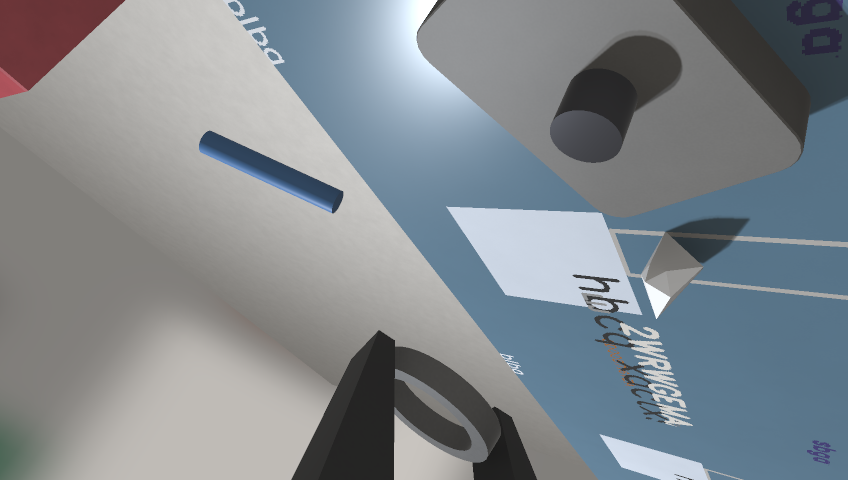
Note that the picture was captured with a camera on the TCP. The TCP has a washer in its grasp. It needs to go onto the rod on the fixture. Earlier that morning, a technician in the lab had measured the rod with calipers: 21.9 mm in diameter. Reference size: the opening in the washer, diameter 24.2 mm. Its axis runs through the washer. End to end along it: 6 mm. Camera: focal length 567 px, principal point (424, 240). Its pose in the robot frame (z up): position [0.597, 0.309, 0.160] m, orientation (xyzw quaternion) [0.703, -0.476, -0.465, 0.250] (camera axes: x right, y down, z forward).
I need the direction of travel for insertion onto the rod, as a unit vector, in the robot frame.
[0.00, 0.00, -1.00]

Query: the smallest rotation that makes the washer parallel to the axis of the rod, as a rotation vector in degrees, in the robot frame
[11, -7, 0]

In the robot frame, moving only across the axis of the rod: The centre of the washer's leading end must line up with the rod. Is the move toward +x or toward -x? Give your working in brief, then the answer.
Move to the right ≈ 8.6 mm, along [0.08, -1.00, 0.00]
Move further from the camera ≈ 2.7 mm, along [-1.00, -0.08, 0.00]
x: 8.6 × 0.08 + 2.7 × -1.0 = -2.0 mm
Final answer: -x

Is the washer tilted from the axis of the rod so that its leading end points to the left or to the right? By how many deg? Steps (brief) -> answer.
Leading end at (440, 394)
10 mm back along its center line: (415, 429)
If it were straight, that would be at (422, 435)
The difference has a component of 8.4 px to the left
At about 4.54 px/mm, that's 8.4 / 4.54 = 1.9 mm
Its rear end leans asin(1.9 / 10) = 11° that way, so its leading end points to the right
Final answer: 11 deg right

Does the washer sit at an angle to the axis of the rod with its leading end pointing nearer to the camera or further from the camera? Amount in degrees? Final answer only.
8 deg further

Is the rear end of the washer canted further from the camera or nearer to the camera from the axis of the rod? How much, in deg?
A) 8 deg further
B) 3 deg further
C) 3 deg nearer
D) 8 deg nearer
D

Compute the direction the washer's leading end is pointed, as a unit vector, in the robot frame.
[-0.11, -0.19, -0.97]

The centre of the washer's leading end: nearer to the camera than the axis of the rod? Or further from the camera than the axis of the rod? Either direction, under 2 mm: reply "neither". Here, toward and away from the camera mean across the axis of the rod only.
nearer

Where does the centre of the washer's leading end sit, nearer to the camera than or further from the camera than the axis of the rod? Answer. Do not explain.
nearer
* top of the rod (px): (585, 137)
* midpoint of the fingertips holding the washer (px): (433, 384)
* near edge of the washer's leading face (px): (451, 368)
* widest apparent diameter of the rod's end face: 74 px
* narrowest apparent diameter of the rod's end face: 50 px
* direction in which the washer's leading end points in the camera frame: [0.57, -0.64, 0.52]
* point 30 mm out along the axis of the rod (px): (553, 214)
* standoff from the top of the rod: 89.4 mm
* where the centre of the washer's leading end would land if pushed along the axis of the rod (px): (560, 122)
